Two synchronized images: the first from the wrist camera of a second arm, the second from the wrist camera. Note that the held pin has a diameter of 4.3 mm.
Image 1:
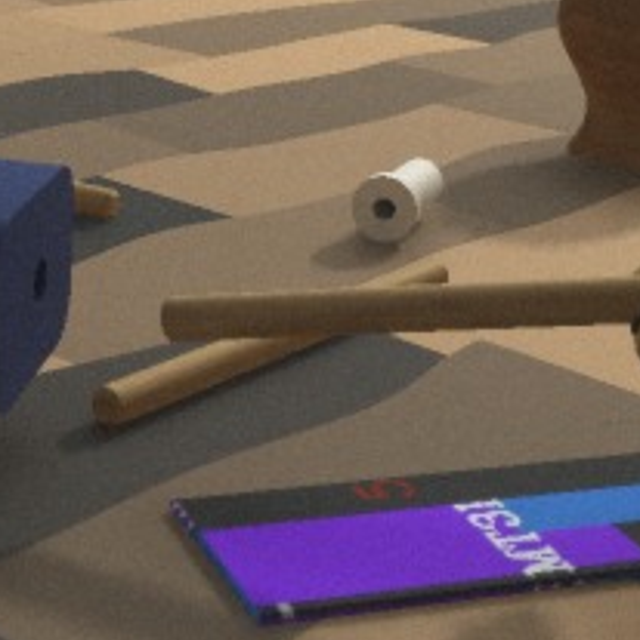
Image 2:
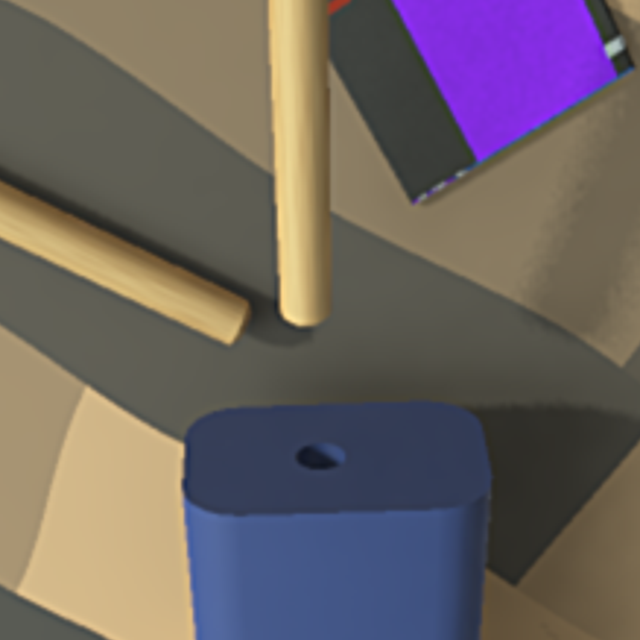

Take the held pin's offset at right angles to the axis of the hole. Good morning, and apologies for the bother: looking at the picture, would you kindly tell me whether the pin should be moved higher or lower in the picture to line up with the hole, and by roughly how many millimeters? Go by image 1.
Higher, by 2.2 mm
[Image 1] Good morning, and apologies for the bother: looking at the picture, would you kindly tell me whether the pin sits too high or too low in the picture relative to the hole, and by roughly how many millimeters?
Too low, by 2.2 mm
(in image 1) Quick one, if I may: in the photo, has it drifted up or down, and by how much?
Down, 2.2 mm
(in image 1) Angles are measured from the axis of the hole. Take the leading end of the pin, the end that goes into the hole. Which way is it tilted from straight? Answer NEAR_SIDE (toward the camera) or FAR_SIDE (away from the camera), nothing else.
FAR_SIDE
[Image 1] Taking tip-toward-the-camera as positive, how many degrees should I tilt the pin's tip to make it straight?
3 degrees
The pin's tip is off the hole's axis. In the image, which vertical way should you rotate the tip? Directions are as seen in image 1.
Up
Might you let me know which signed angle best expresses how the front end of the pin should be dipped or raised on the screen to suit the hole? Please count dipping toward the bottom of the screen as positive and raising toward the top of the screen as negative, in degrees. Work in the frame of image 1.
-9°
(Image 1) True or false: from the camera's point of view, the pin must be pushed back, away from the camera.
False
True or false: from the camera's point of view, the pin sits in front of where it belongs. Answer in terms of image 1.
False
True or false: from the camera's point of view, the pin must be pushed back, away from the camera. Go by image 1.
False
